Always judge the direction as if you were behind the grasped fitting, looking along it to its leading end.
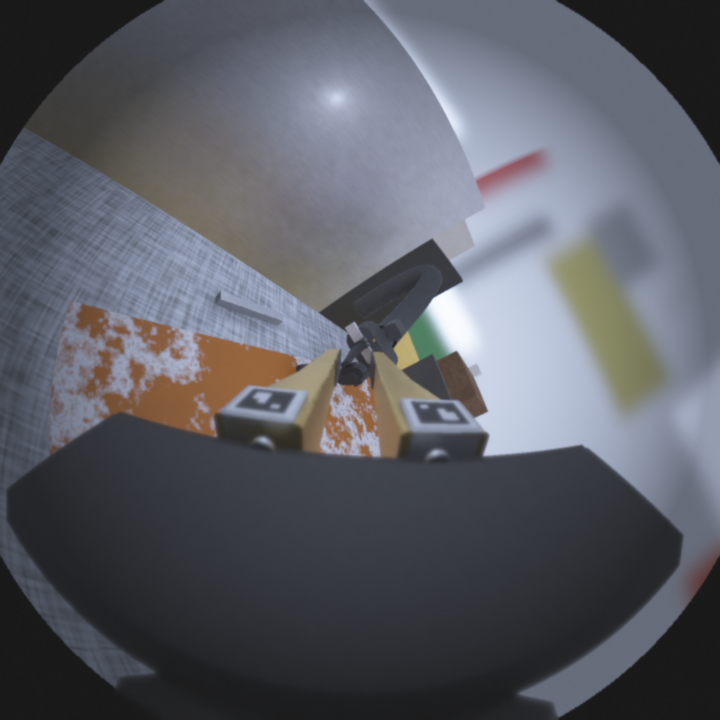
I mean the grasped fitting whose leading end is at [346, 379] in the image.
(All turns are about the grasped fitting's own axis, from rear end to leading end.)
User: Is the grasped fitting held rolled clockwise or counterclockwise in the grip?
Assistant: counterclockwise
